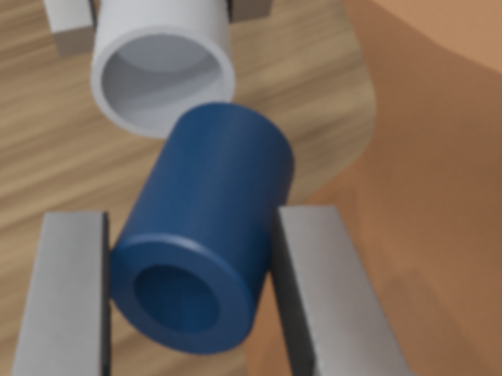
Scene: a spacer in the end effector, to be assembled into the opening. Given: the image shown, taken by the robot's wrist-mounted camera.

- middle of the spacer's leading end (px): (230, 155)
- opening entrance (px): (162, 84)
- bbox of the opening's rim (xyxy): [100, 33, 224, 130]
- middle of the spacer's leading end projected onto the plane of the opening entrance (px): (225, 97)
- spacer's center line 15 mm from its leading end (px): (205, 223)

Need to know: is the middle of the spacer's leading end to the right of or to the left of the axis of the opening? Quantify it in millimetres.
10.4 mm right

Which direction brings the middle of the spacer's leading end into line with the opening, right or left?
left

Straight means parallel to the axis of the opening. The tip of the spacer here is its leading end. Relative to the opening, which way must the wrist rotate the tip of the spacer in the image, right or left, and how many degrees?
Left, 17 degrees

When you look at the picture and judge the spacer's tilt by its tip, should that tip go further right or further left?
The tip should go further left.
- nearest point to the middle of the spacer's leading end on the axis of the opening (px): (162, 141)
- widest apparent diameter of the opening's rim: 124 px
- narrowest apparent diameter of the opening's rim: 97 px

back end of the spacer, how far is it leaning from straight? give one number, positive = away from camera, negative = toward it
-5°

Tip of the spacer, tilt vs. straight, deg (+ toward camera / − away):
-5°
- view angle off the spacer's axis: 41°
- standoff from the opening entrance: 13.7 mm

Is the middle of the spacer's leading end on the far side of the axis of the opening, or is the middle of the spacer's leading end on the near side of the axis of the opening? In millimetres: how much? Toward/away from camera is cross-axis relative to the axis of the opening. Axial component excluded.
3.2 mm to the far side

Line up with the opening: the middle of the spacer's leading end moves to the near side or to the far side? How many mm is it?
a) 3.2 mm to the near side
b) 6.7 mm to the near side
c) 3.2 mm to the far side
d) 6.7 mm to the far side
a
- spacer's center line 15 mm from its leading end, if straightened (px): (238, 233)
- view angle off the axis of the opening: 39°
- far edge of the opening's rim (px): (165, 131)
